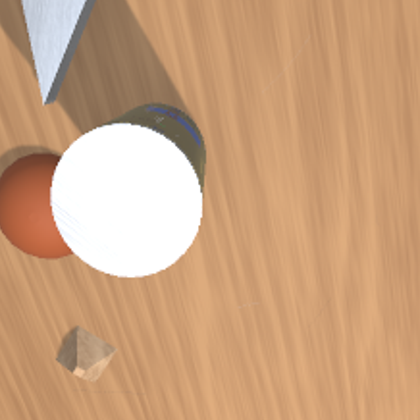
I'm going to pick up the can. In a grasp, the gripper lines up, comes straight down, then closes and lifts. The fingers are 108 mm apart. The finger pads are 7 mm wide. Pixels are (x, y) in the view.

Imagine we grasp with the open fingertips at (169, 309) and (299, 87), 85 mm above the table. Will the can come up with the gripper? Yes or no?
No
